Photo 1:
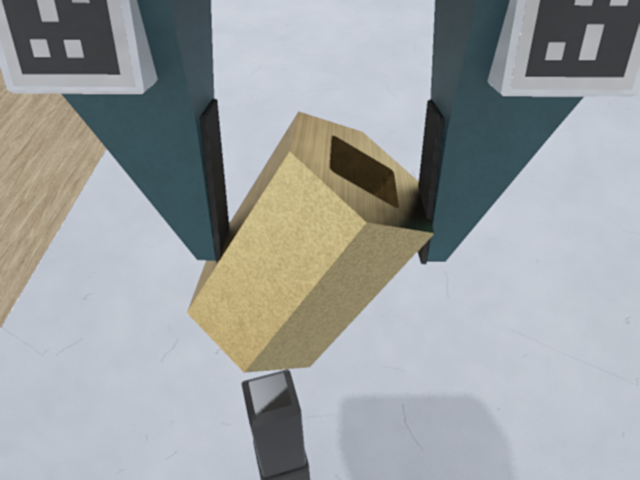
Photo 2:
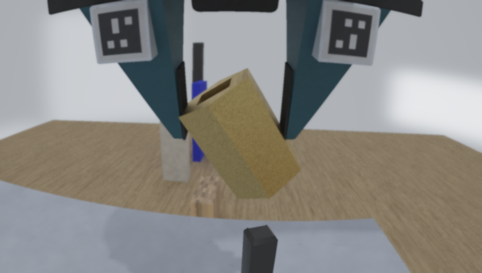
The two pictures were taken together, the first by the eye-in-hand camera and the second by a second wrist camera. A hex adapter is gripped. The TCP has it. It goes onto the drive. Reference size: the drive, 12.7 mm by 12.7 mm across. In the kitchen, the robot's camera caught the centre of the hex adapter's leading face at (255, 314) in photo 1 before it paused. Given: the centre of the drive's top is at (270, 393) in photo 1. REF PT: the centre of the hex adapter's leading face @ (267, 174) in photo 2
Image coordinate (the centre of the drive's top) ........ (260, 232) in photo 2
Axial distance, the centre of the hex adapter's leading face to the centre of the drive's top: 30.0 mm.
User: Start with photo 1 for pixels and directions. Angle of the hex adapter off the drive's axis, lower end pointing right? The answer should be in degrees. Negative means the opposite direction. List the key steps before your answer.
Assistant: Lower end at (255, 314)
30 mm back along its center line: (334, 209)
If it were straight, that would be at (236, 203)
The difference has a component of 97.7 px right
At about 5.95 px/mm, that's 97.7 / 5.95 = 16.4 mm
Its top leans asin(16.4 / 30) = 33° that way, so its lower end points left
Answer: -33

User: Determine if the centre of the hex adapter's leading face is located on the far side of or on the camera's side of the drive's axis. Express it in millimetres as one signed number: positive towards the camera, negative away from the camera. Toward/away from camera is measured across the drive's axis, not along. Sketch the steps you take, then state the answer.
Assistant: Photo 1: lower end at (255, 314), drive at (270, 393)
Photo 2: lower end at (267, 174), drive at (260, 232)
Let g be the gap along the axis, d the offset away from photo 1's camera, and s the offset to the right in photo 1
s ≈ -0.1 mm
In photo 1 it looks 15.8 mm out along the axis: 0.47 g + 0.88 d = 15.8
In photo 2 it looks 22.9 mm out along the axis: 0.8 g - 0.56 d - 0.22 s = 22.9
Solving: g = 30.0 mm, d = 2.0 mm
Answer: -2.0

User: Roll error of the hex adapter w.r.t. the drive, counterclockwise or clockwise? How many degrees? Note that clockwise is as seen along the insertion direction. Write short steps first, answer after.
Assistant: Across its lower end, its midline runs from (195, 286) to (311, 339)
Matched to the drive, that would run from (194, 305) to (309, 321)
So it's rolled about 22° clockwise
Answer: Clockwise, 22 deg

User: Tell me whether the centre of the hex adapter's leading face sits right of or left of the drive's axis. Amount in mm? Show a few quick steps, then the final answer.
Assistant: Lower end at (255, 314), drive at (270, 393)
Gap along the axis ≈ 30.0 mm
Pushed straight on, it lands at (268, 386)
Its miss has a component of 0.3 px left
Scale that way ≈ 4.15 px/mm
Offset = 0.3 / 4.15 = 0.1 mm
Answer: Left, 0.1 mm

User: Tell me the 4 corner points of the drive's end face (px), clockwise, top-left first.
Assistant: (244, 380), (286, 369), (296, 407), (252, 419)

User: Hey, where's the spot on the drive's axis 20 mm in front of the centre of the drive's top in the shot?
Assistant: (262, 348)

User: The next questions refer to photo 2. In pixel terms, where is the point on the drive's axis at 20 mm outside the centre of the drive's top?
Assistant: (264, 194)

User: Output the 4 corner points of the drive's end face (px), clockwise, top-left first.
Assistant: (246, 227), (266, 223), (276, 236), (253, 241)

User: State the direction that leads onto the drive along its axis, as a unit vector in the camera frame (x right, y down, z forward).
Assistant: [-0.02, 0.97, 0.25]

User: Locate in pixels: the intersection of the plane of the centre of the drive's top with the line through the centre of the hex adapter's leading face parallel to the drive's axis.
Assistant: (262, 234)

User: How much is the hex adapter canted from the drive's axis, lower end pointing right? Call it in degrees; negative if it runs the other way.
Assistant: +31

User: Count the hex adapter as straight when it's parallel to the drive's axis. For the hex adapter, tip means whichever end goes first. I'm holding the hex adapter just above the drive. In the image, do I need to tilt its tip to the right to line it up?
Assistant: No
